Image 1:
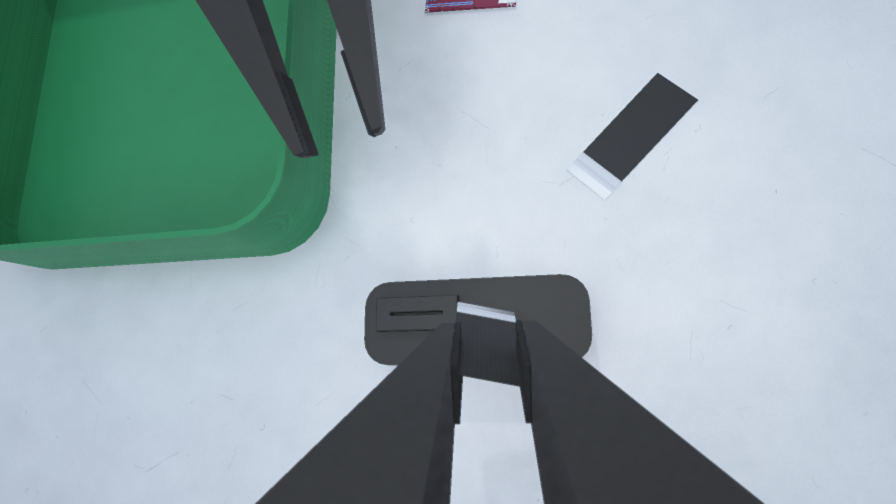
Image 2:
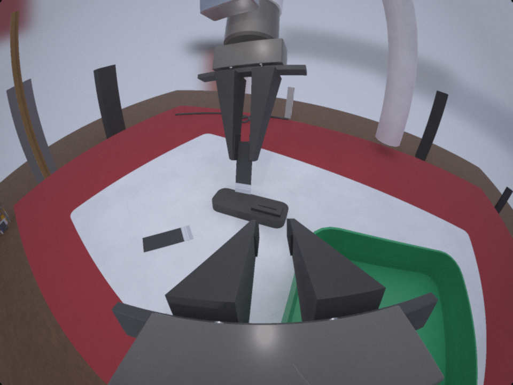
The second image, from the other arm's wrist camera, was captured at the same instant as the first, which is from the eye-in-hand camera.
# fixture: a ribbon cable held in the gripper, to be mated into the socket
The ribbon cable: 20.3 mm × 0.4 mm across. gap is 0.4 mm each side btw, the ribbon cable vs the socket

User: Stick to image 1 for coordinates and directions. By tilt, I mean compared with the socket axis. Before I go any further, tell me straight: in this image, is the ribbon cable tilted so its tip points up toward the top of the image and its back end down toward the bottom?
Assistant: Yes
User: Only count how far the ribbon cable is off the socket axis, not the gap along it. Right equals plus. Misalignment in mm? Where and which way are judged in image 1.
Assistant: 29 mm
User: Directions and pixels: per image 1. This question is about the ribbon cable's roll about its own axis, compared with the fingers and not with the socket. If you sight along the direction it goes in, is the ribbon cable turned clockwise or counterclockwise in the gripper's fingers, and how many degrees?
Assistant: Clockwise, 13 degrees
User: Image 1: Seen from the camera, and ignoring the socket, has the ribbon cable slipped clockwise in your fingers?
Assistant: Yes
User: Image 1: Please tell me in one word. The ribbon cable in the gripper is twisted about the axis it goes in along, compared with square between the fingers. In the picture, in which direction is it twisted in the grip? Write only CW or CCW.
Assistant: CW
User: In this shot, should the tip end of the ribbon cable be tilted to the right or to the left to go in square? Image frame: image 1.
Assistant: It should be tilted to the right.
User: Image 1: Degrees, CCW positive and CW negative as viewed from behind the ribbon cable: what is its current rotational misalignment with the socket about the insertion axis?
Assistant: -14°
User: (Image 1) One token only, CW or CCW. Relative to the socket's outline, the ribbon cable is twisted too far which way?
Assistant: CW
